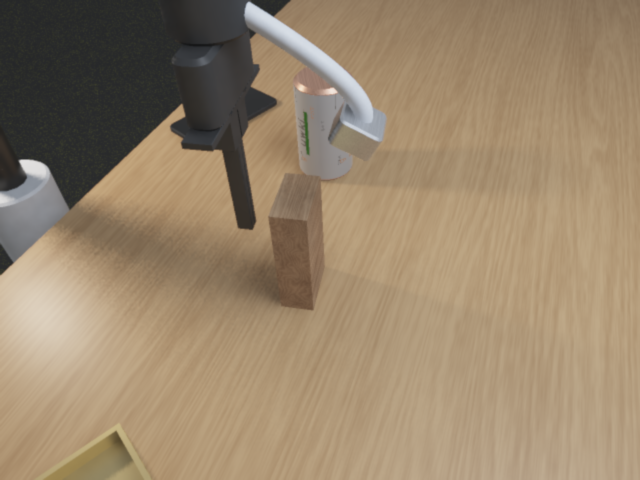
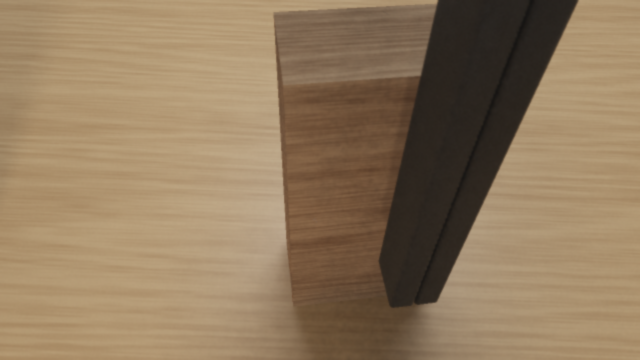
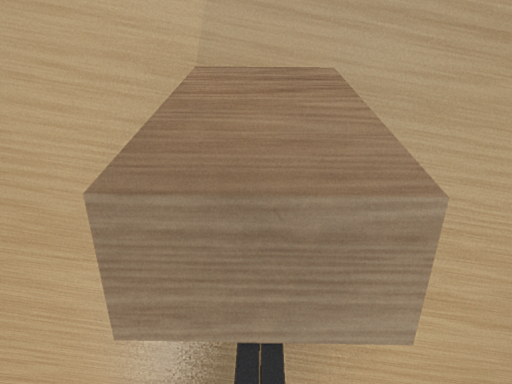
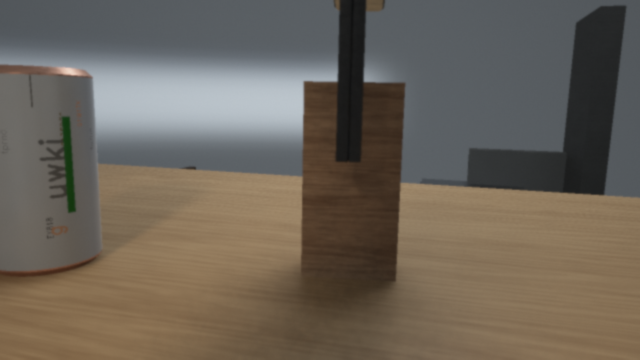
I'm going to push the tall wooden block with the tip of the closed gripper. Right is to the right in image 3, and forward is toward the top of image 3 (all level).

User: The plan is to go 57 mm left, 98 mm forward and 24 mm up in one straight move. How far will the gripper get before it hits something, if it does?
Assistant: About 30 mm
